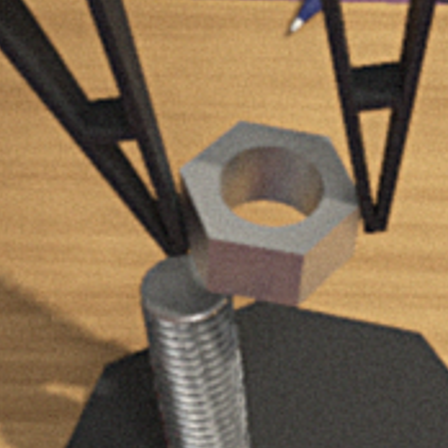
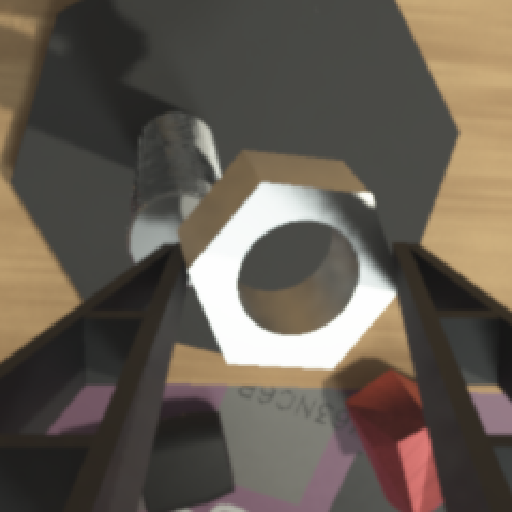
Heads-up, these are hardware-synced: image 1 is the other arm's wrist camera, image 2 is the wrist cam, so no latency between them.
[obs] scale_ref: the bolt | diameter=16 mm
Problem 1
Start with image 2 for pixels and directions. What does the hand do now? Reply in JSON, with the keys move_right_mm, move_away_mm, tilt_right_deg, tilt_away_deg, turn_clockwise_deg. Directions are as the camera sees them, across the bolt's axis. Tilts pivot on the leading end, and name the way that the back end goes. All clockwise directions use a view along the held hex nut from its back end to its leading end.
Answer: {"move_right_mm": -14.4, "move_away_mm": 0.8, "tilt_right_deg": -6, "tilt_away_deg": -5, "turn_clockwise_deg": 0}
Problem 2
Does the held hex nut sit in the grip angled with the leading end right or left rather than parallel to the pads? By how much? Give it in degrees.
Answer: 13 deg left
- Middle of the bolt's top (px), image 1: [184, 285]
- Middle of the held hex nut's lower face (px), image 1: [266, 239]
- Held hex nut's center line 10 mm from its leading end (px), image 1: [270, 200]
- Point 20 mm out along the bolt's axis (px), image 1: [172, 201]
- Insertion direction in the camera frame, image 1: [0.01, 0.64, 0.77]
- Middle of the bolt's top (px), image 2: [178, 241]
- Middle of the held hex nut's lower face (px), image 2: [276, 238]
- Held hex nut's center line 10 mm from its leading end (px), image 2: [292, 267]
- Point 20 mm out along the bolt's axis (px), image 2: [179, 294]
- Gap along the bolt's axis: 7.5 mm
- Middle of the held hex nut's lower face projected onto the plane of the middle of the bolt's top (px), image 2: [271, 221]
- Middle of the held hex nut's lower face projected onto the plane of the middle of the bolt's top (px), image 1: [268, 270]
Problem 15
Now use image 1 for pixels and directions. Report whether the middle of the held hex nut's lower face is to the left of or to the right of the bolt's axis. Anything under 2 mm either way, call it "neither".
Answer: Right
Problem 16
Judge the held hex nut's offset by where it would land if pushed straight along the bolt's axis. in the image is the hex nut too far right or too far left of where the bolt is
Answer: too far right
